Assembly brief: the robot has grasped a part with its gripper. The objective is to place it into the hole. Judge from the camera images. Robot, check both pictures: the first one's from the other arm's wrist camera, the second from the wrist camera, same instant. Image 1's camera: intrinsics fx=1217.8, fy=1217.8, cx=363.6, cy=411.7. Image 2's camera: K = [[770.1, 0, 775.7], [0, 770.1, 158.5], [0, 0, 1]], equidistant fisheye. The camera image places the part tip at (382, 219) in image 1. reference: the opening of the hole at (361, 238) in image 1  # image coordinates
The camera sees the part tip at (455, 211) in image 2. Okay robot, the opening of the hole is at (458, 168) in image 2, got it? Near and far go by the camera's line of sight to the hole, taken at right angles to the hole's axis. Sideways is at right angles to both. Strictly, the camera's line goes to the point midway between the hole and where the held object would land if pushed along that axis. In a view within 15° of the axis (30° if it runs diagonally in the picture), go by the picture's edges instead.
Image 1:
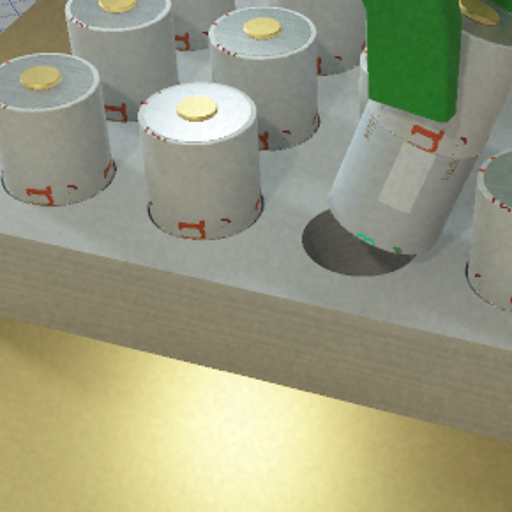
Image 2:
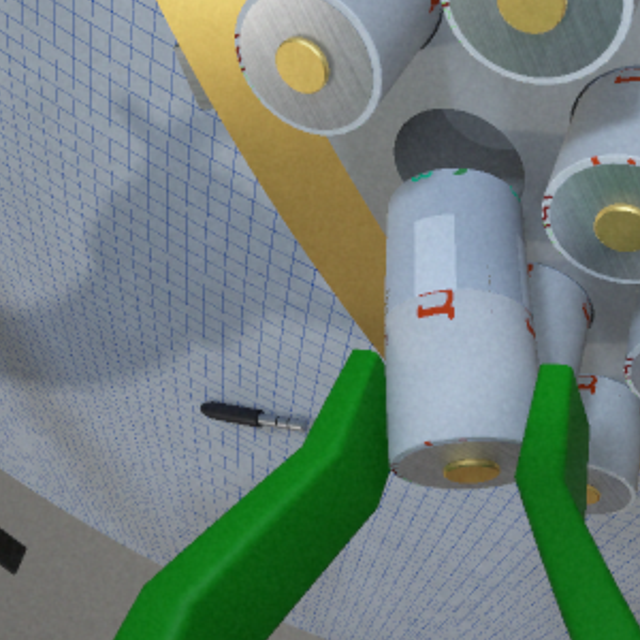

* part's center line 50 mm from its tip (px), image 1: (476, 14)
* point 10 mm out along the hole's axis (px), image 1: (362, 202)
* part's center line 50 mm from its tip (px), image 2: (471, 467)
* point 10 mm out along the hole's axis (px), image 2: (441, 201)
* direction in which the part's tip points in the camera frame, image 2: [-0.26, -0.76, 0.60]
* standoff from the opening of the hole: 6.9 mm
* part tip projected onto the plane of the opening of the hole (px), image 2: (465, 188)
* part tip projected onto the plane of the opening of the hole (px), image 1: (381, 244)
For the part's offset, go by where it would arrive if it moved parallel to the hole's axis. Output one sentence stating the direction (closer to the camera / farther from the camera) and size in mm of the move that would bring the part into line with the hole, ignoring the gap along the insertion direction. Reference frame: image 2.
Move it 3.8 mm closer to the camera.
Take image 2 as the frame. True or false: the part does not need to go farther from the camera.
True
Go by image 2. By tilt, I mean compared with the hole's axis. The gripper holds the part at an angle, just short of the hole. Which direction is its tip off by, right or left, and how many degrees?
Left, 21 degrees
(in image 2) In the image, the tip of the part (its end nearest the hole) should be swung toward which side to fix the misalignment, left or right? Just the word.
right
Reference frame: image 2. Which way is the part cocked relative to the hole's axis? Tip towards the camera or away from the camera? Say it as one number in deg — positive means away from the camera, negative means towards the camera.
-4
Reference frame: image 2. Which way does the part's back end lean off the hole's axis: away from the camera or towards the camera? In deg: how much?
away, 4 deg
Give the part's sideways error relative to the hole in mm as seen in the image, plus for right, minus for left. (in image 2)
+3.1 mm
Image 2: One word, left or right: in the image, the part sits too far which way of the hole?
right
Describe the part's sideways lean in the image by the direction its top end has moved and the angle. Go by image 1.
Right, 20°
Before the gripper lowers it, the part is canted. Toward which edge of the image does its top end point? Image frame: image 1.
Right
